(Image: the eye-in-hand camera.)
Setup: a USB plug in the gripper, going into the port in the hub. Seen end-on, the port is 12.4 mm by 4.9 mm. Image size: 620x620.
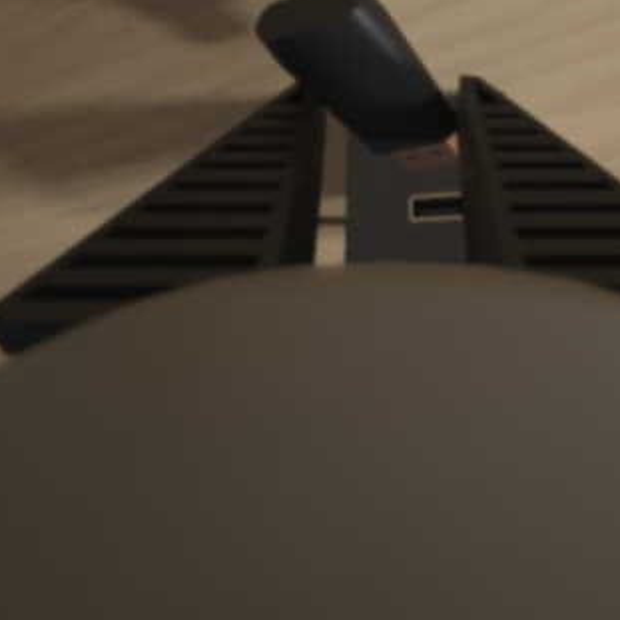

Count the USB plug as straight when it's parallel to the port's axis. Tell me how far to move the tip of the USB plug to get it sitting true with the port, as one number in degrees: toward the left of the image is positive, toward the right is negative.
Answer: 16°
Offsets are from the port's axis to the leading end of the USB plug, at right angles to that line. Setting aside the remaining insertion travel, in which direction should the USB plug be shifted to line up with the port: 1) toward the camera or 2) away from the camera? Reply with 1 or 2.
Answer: 1
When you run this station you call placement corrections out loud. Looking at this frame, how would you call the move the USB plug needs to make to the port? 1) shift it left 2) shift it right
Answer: 1
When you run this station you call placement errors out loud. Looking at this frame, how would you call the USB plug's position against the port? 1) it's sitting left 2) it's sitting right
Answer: 2
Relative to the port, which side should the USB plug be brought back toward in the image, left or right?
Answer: Left
